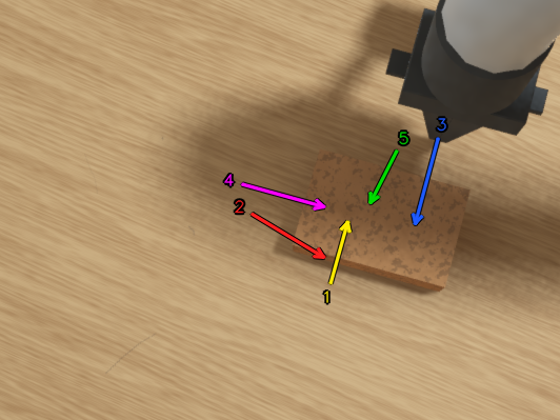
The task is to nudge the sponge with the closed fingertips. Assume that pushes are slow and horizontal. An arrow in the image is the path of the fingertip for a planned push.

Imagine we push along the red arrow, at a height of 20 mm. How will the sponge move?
It slides, and turns counterclockwise by about 20° (seen from above).
